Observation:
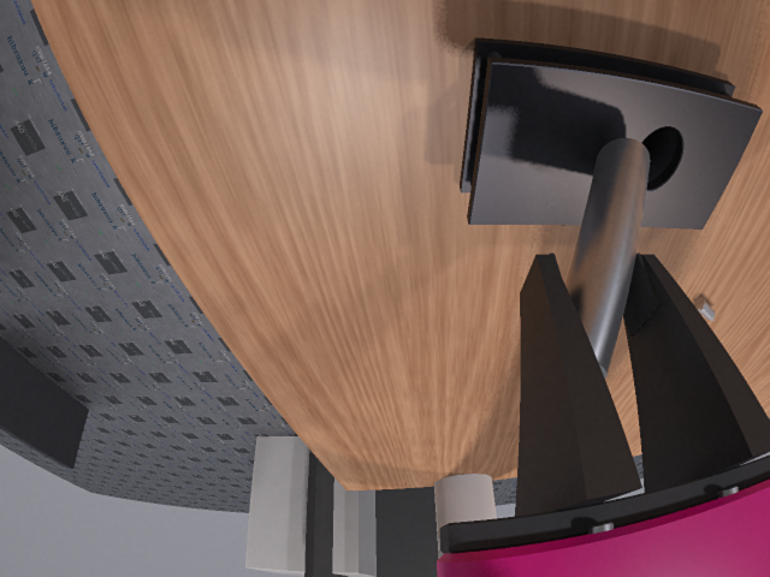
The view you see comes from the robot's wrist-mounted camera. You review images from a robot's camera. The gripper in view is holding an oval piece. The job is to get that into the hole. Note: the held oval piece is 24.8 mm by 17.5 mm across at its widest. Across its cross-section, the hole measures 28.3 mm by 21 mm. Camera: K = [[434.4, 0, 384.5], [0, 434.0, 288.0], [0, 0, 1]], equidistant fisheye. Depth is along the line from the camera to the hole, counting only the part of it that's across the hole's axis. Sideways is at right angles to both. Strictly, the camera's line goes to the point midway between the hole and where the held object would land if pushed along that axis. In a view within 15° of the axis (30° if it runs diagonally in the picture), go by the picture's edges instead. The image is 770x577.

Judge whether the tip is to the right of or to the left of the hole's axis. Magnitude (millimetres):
10.7 mm left

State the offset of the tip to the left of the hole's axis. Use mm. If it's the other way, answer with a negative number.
10.7

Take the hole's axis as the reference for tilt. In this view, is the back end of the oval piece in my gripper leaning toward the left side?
Yes

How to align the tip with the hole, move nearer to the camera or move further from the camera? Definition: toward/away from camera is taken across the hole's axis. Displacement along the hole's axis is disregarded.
further

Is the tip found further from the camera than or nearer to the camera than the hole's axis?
nearer
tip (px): (622, 163)
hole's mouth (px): (657, 160)
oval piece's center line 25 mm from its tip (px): (611, 223)
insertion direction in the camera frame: [-0.02, -0.77, 0.64]
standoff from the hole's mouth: 5.7 mm
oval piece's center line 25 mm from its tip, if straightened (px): (655, 213)
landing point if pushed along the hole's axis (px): (615, 153)
